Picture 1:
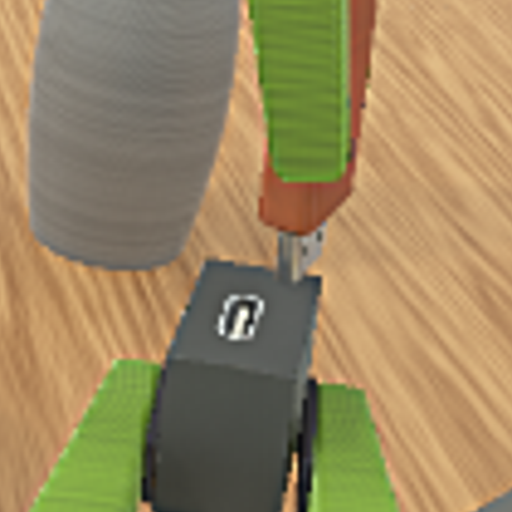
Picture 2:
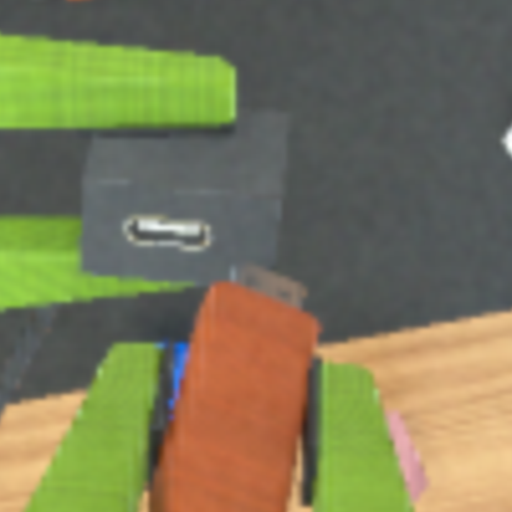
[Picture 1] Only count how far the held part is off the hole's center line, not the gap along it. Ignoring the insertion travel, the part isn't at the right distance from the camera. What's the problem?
It's too far from the camera.

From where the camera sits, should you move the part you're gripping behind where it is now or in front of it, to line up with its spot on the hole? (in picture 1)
In front

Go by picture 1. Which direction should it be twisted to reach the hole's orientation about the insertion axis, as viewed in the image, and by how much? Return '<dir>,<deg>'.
counterclockwise,17

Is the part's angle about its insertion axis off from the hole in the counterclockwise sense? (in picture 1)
No.

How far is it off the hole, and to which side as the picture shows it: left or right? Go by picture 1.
5 mm to the right

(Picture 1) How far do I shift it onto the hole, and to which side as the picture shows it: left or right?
5 mm to the left

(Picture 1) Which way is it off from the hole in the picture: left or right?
Right

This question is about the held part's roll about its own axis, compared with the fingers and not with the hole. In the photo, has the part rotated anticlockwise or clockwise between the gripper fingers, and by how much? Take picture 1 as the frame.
It has rotated 17° clockwise between the fingers.

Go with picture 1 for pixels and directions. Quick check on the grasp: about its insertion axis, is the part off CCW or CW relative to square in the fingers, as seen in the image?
CW

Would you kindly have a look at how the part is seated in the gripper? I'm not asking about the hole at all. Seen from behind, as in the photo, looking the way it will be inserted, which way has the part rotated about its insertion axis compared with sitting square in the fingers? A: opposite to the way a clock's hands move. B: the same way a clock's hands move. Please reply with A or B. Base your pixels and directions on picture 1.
B
